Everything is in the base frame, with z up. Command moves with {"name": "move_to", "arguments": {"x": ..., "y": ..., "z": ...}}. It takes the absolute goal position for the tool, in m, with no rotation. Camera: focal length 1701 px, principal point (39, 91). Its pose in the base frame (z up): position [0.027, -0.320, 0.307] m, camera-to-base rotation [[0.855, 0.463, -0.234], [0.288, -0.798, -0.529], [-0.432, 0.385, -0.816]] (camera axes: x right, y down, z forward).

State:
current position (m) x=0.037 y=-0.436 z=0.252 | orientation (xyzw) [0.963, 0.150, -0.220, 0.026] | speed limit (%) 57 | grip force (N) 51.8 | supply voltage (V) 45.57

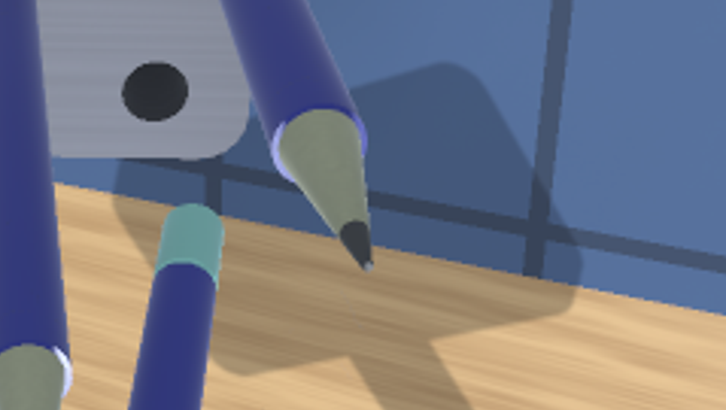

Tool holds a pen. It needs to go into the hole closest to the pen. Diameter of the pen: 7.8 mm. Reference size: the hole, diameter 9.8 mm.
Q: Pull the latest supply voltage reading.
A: 45.57 V
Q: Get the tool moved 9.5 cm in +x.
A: {"name": "move_to", "arguments": {"x": 0.132, "y": -0.436, "z": 0.252}}
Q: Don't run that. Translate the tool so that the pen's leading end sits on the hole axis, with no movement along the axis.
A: {"name": "move_to", "arguments": {"x": 0.036, "y": -0.436, "z": 0.253}}
